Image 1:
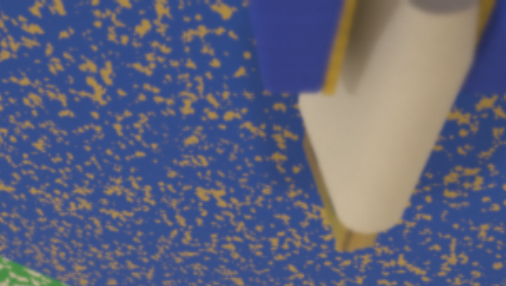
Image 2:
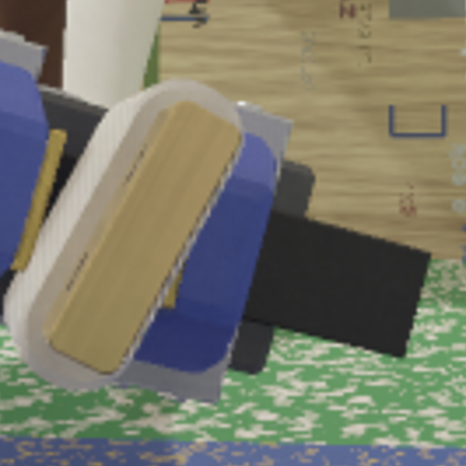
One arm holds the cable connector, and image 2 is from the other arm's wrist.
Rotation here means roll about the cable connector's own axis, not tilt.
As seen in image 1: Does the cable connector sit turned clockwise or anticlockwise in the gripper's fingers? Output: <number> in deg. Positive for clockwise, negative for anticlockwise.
-13
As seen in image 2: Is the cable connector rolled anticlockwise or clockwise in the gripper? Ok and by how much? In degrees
13° clockwise
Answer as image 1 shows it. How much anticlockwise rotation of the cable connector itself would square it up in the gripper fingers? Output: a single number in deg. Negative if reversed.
-13
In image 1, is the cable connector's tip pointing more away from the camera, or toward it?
Away
